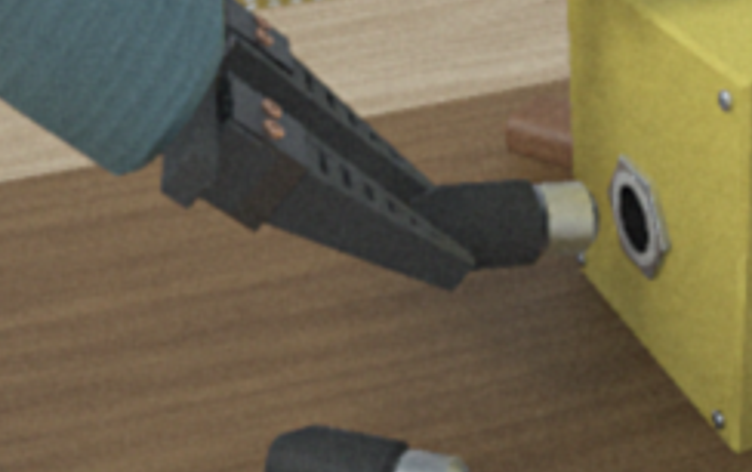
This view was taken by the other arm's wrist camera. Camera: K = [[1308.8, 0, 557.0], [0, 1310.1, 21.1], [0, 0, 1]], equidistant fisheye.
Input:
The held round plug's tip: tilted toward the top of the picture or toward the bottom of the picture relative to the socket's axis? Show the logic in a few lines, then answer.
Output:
Tip at [589, 216]
30 mm back along its center line: [454, 228]
If it were straight, that would be at [457, 250]
The difference has a component of 22.8 px toward the top of the picture
At about 4.85 px/mm, that's 22.8 / 4.85 = 4.7 mm
Its tail end leans asin(4.7 / 30) = 9° that way, so its tip points toward the bottom of the picture
=> Down

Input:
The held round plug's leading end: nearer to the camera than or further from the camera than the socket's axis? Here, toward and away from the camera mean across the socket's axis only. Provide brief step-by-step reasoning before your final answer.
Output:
Tip at [589, 216], socket at [633, 219]
Gap along the axis ≈ 8.5 mm
Pushed straight in, it lands at [625, 207]
Its miss has a component of 4.7 px further from the camera
Scale that way ≈ 1.7 px/mm
Offset = 4.7 / 1.7 = 2.8 mm
=> Further

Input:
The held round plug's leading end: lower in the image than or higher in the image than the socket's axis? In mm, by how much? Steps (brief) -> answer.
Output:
Tip at [589, 216], socket at [633, 219]
Gap along the axis ≈ 8.5 mm
Pushed straight in, it lands at [625, 207]
Its miss has a component of 13.3 px toward the top of the picture
Scale that way ≈ 4.66 px/mm
Offset = 13.3 / 4.66 = 2.9 mm
=> Higher, 2.9 mm
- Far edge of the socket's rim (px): [620, 222]
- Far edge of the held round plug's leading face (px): [581, 219]
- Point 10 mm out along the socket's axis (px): [590, 230]
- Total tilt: 9°
